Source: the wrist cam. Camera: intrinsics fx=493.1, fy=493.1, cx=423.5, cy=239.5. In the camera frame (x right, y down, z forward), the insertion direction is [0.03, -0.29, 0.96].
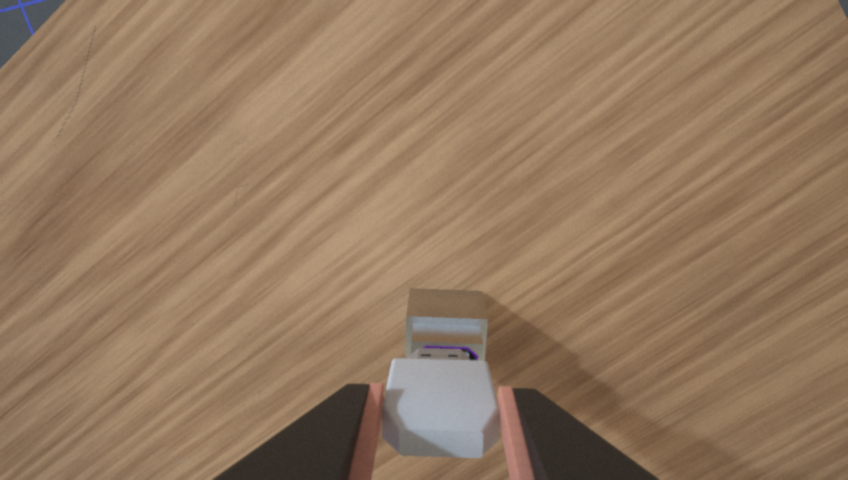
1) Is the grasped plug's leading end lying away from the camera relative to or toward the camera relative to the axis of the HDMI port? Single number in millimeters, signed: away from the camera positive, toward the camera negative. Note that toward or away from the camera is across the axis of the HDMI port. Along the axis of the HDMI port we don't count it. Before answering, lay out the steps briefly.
Leading end at (439, 357), HDMI port at (446, 357)
Gap along the axis ≈ 6.6 mm
Pushed straight in, it lands at (439, 343)
Its miss has a component of 14.2 px toward the camera
Scale that way ≈ 3.57 px/mm
Offset = 14.2 / 3.57 = 4.0 mm
=> -4.0
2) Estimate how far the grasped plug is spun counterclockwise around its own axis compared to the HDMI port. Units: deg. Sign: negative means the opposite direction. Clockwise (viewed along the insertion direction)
1
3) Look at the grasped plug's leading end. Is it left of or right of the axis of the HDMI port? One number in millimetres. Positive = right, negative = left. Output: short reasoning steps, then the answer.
Leading end at (439, 357), HDMI port at (446, 357)
Gap along the axis ≈ 6.6 mm
Pushed straight in, it lands at (439, 343)
Its miss has a component of 7.1 px left
Scale that way ≈ 4.01 px/mm
Offset = 7.1 / 4.01 = 1.8 mm
=> -1.8
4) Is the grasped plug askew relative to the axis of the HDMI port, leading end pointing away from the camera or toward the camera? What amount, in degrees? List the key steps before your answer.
If it were straight, the grasped plug would be seen about 30° from end-on
It's seen about 23° from end-on
Its tail end leans 30 - 23 = 7° toward the camera, so its leading end points away from the camera
=> 7 degrees away
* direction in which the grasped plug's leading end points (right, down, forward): [0.02, -0.17, 0.99]
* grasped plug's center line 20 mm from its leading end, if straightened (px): (439, 409)
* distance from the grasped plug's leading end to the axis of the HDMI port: 4.4 mm
